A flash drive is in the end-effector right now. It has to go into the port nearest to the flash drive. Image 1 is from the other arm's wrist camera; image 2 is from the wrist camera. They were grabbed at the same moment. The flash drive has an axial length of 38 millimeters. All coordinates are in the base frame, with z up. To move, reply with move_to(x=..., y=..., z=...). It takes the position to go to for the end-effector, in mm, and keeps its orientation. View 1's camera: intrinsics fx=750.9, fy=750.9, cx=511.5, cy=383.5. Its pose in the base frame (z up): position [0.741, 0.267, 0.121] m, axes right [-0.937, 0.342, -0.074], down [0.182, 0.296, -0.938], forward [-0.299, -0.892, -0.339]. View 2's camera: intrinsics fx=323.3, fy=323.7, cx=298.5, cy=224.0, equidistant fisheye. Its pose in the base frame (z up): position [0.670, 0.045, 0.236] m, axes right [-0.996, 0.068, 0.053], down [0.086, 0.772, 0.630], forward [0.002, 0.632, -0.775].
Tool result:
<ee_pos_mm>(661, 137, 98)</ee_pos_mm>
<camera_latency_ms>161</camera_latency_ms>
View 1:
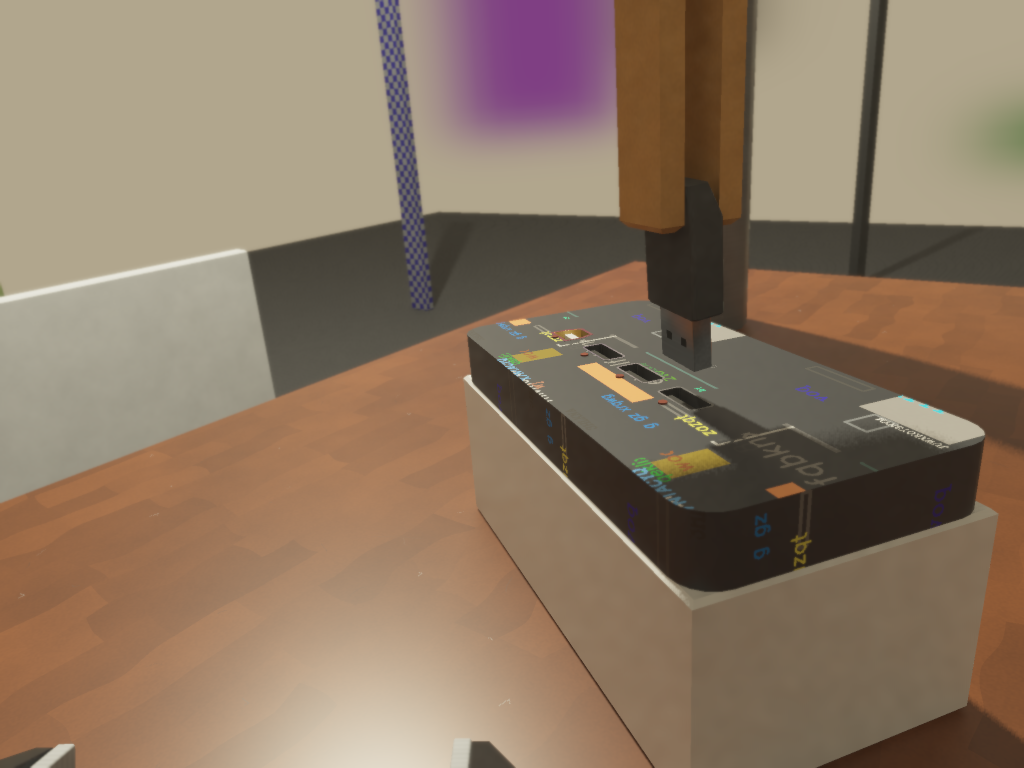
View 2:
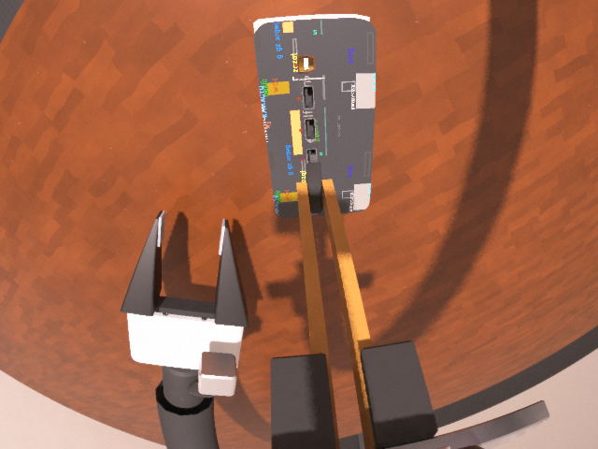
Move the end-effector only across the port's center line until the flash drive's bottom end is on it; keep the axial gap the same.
move_to(x=662, y=138, z=98)
